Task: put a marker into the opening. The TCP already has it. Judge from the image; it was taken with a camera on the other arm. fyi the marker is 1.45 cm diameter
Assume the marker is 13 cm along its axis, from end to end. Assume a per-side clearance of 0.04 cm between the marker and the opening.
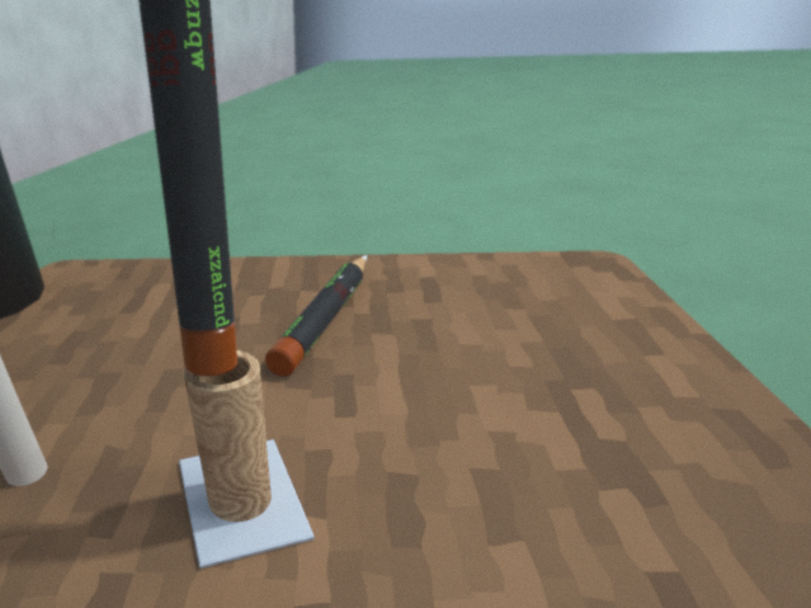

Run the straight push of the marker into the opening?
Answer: No. Tilt the marker's top 2.7 degrees to the left and 9.1 degrees toward the viewer, pivoting on its bottom. Shift the marker 2.7 mm to the right and 3.6 mm away from the viewer. Then guide it straight in.
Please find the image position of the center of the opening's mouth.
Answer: (221, 368)
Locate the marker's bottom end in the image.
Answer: (211, 367)
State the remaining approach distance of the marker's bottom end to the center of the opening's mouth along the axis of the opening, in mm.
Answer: 3.1 mm
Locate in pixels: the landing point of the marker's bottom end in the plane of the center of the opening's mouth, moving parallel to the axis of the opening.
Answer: (212, 376)
